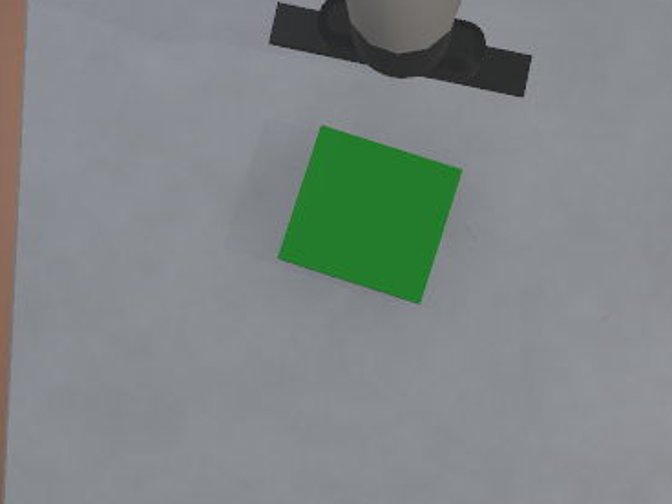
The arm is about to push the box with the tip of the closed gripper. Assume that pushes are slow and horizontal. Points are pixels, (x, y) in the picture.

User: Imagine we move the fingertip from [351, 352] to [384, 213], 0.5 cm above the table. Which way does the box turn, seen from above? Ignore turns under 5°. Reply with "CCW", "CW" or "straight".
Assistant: CCW

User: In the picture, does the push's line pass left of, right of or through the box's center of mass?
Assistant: Right of it

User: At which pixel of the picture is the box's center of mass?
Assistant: [370, 216]

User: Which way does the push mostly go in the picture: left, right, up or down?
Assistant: up
